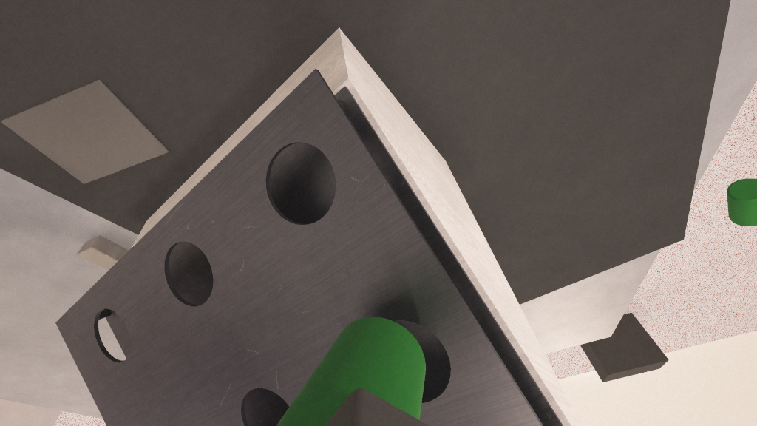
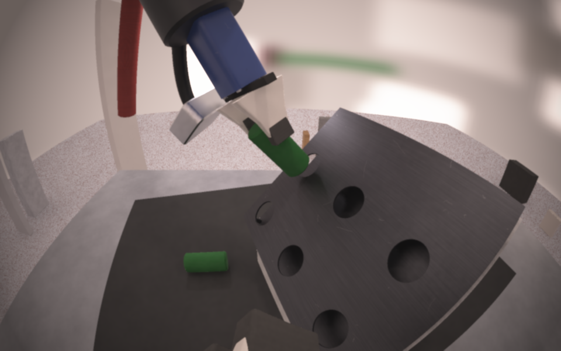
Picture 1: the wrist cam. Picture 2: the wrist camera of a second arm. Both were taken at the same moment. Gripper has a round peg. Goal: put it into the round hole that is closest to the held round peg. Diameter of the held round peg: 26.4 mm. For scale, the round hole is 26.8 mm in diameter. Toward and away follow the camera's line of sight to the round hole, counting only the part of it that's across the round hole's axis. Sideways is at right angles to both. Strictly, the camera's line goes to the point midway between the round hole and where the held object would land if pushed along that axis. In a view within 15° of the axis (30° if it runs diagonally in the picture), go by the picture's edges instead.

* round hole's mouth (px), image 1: (406, 362)
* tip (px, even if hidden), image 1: (379, 357)
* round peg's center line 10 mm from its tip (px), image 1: (371, 380)
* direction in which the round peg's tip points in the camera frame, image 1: [0.23, -0.13, 0.97]
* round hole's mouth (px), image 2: (308, 164)
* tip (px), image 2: (299, 166)
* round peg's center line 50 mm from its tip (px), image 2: (263, 130)
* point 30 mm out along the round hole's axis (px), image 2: (288, 147)
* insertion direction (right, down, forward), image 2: [0.65, 0.49, 0.58]
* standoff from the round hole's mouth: 8 mm
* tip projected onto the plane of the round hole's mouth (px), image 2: (304, 171)
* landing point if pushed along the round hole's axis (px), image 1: (388, 343)
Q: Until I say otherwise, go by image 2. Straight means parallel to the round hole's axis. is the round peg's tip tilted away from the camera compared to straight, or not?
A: no
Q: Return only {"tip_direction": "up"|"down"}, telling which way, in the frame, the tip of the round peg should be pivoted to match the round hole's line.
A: {"tip_direction": "up"}
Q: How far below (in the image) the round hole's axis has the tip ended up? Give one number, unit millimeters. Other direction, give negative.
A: 7
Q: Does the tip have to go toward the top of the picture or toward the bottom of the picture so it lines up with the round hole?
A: up
